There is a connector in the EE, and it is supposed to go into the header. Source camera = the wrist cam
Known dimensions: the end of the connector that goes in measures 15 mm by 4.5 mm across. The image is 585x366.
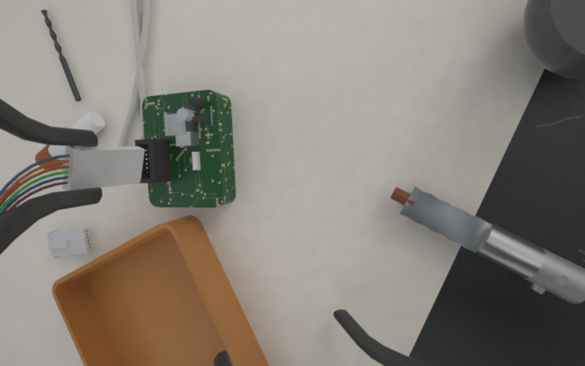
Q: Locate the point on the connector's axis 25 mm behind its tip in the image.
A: (79, 168)
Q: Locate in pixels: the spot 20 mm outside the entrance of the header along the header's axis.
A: (108, 162)
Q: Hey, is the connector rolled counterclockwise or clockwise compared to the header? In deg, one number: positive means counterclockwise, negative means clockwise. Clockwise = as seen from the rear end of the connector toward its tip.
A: -19.3
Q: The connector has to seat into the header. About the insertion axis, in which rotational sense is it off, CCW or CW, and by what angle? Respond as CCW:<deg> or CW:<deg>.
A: CW:19.3
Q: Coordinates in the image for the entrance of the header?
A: (144, 161)
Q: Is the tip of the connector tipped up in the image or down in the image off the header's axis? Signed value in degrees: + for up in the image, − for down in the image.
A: 1.3
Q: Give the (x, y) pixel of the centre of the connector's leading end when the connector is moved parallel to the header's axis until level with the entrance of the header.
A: (151, 164)
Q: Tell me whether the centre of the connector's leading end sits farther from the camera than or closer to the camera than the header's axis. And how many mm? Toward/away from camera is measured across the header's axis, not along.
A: closer, 4.0 mm
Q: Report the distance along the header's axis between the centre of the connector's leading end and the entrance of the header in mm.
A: 7.6 mm
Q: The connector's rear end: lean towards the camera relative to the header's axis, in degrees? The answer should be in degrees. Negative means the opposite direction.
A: -11.6
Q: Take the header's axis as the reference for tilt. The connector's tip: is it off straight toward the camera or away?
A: Toward, by 11.6°.
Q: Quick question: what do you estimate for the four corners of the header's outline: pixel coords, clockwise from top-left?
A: (138, 144), (147, 143), (150, 178), (140, 178)
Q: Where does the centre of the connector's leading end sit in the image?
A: (139, 164)
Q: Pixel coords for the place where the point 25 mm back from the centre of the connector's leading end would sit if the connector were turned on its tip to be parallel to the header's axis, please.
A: (88, 166)
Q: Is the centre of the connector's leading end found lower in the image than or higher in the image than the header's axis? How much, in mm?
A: lower, 1.3 mm
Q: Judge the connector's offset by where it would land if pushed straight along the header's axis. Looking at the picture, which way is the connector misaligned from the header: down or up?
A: Down
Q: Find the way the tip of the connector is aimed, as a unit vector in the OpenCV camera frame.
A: [0.47, -0.11, 0.87]
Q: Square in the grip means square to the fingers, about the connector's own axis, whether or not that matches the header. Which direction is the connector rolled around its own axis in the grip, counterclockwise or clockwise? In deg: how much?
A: clockwise, 19.5°
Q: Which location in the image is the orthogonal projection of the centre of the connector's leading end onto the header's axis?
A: (131, 161)
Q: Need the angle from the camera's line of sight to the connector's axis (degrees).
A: 53.3°
